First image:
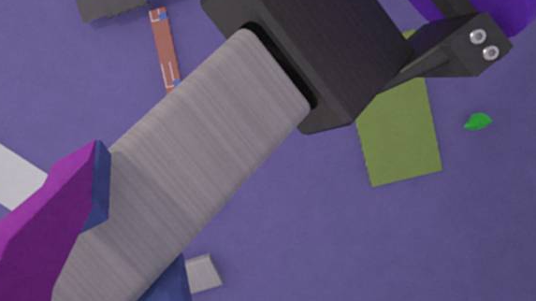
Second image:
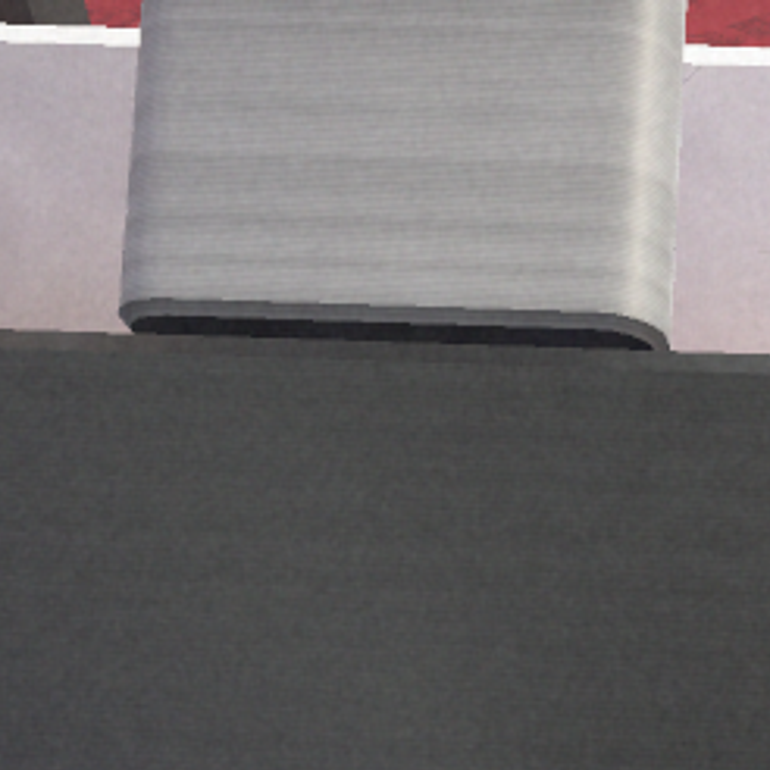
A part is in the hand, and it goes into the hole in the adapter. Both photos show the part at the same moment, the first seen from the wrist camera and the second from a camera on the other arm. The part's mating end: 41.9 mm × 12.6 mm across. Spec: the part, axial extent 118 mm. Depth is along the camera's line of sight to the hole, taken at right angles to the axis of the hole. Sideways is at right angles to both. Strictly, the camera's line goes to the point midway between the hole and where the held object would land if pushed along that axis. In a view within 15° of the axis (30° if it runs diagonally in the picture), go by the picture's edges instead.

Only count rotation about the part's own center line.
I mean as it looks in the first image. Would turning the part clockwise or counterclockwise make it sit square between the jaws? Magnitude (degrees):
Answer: 18 deg clockwise
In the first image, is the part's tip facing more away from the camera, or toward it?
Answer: away
